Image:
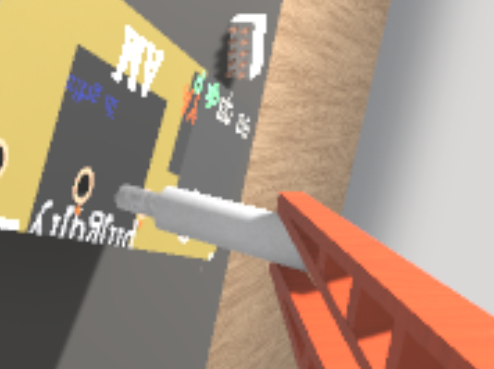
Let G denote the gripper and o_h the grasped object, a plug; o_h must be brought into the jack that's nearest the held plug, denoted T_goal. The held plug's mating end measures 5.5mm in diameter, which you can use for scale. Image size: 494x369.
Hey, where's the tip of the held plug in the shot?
(119,195)
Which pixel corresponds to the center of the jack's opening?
(83,185)
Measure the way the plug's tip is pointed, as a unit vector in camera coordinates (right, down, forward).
[-0.83, -0.22, 0.51]
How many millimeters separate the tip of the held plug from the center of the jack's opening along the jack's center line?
9.3 mm
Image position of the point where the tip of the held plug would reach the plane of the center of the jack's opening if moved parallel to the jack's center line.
(83,185)
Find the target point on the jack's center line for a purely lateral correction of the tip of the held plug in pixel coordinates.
(119,195)
